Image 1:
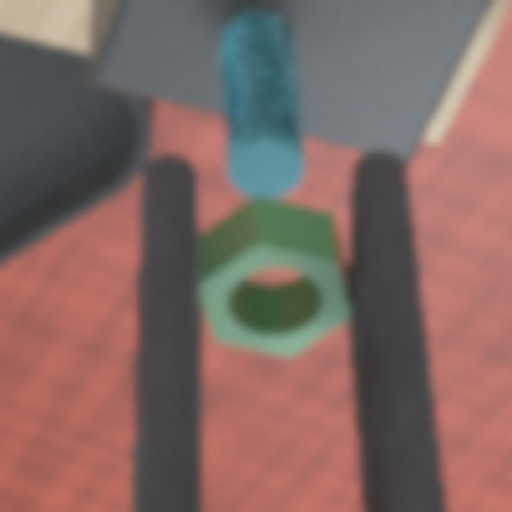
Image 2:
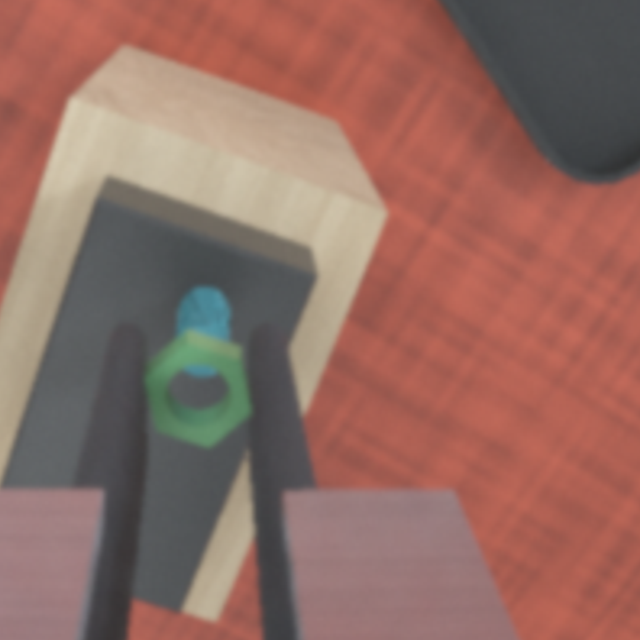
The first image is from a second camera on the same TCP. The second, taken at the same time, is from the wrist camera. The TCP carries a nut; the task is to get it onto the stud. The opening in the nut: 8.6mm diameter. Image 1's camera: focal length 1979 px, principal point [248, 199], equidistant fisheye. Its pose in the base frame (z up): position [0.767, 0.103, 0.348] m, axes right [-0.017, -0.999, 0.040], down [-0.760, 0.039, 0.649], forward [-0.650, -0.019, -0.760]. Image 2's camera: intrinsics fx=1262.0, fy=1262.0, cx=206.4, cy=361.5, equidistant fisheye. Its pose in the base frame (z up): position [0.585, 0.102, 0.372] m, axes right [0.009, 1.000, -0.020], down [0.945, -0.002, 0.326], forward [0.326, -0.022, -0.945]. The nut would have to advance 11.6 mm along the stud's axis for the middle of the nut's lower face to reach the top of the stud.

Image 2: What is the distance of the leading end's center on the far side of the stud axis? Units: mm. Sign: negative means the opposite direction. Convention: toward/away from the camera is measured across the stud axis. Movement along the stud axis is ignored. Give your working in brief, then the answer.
Image 2: leading end at [199, 380], stud at [201, 352]
Image 1: leading end at [272, 250], stud at [266, 170]
Let g be the gap along the axis, d the offset away from image 2's camera, and s the offset to the right in image 2
s ≈ 0.0 mm
In image 2 it looks 3.8 mm out along the axis: 0.32 g + 0.95 d = 3.8
In image 1 it looks 7.4 mm out along the axis: 0.64 g - 0.76 d - 0.1 s = 7.4
Solving: g = 11.7 mm, d = 0.1 mm
=> +0.1
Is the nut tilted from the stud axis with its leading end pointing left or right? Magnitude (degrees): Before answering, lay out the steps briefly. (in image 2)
Leading end at [199, 380]
10 mm back along its center line: [197, 403]
If it were straight, that would be at [197, 406]
The difference has a component of 0.5 px right
At about 7.78 px/mm, that's 0.5 / 7.78 = 0.1 mm
Its back end leans asin(0.1 / 10) = 1° that way, so its leading end points left
=> left, 1°
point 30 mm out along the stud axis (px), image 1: [282, 394]
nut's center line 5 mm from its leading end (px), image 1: [274, 288]
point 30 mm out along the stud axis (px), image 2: [195, 430]
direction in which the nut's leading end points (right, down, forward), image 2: [0.01, -0.29, 0.96]
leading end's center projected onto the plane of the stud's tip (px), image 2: [201, 352]
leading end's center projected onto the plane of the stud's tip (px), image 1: [266, 169]
